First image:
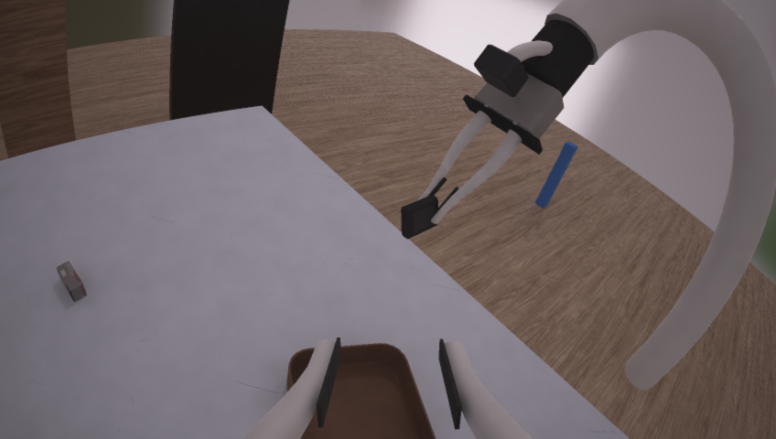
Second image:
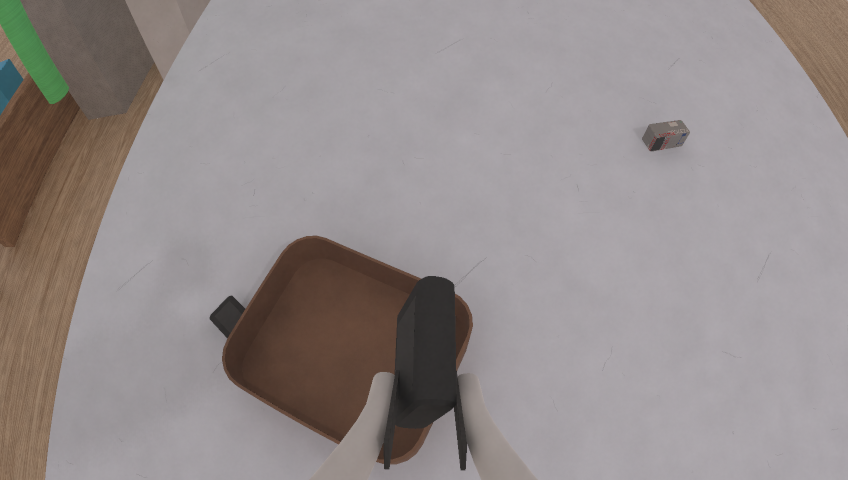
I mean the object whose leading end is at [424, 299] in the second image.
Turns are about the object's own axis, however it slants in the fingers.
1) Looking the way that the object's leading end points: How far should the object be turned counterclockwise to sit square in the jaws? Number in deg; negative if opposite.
+17
